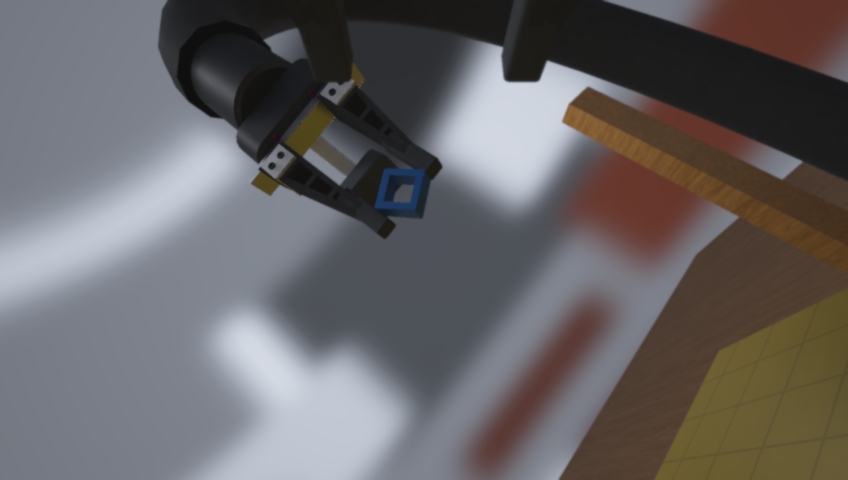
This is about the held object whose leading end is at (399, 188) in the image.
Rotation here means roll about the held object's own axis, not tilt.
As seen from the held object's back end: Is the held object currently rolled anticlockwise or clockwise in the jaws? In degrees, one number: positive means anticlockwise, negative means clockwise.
-29
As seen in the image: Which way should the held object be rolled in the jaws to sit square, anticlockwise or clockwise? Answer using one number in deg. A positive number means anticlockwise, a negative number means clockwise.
-29
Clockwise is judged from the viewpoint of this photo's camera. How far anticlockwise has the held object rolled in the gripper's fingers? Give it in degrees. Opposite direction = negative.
+29
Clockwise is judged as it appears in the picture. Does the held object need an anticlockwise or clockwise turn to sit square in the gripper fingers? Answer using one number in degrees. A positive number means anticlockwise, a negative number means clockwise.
-29
